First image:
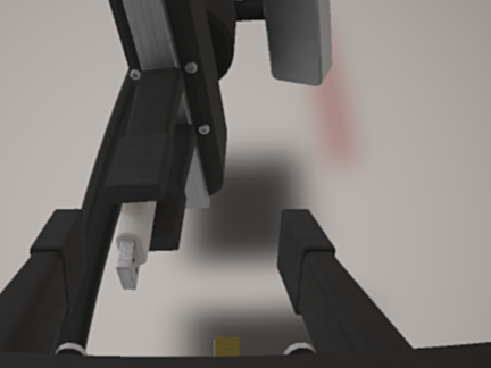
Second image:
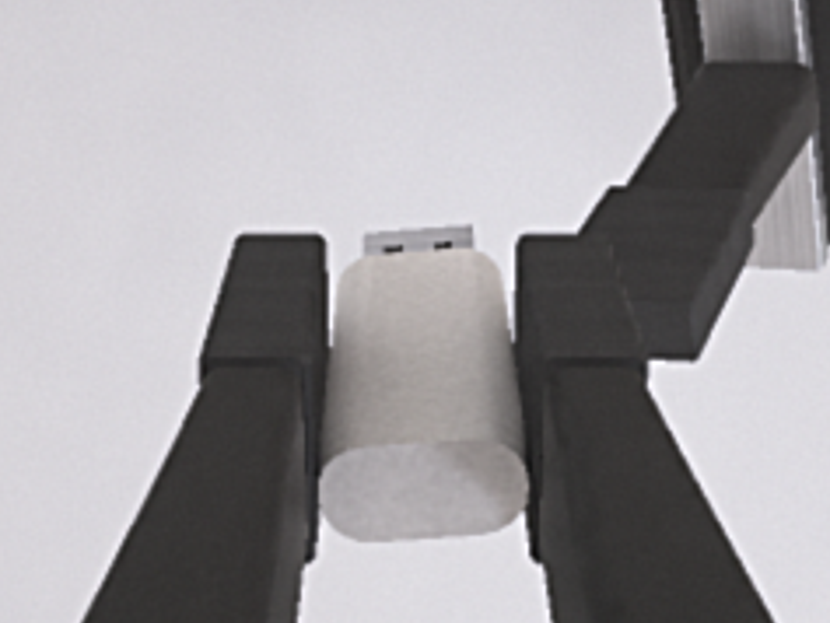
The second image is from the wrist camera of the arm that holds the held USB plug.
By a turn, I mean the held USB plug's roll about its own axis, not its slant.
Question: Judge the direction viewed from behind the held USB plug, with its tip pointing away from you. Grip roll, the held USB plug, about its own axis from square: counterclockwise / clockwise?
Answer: Counterclockwise
